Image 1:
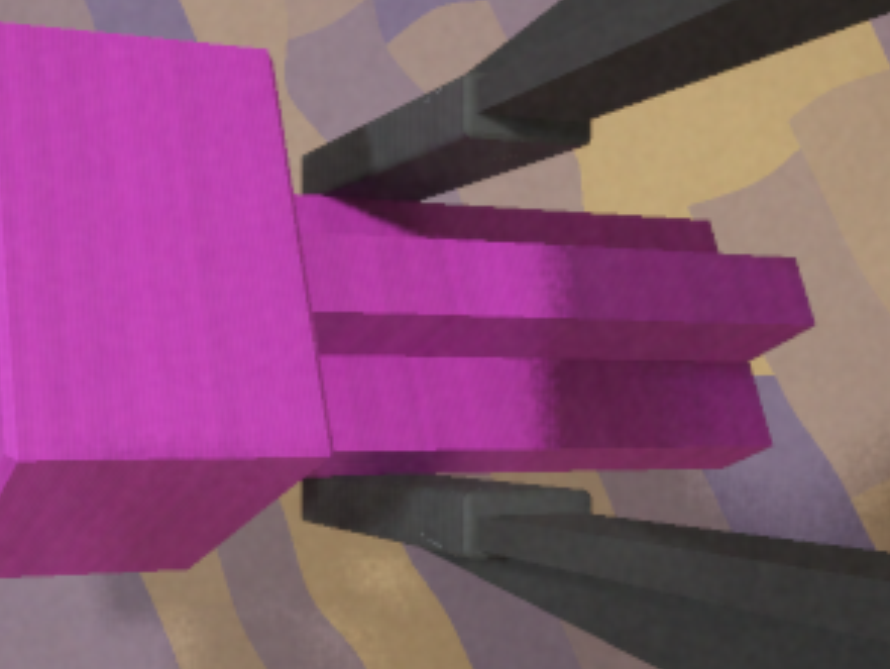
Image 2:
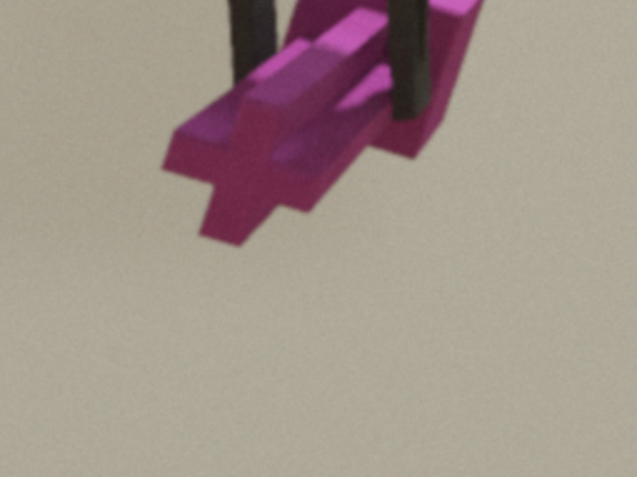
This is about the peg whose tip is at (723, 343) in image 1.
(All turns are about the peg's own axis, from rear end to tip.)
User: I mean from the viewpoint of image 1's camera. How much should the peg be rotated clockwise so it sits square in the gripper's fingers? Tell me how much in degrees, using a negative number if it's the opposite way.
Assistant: 20
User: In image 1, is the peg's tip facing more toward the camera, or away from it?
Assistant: Away
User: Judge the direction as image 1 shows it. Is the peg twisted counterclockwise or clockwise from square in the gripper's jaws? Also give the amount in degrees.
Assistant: Counterclockwise, 20°
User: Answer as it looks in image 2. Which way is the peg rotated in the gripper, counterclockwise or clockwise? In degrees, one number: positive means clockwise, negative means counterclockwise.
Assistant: 20
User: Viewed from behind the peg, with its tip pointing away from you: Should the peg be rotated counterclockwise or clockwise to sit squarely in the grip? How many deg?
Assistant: Clockwise, 20°
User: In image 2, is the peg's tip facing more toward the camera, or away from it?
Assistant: Toward
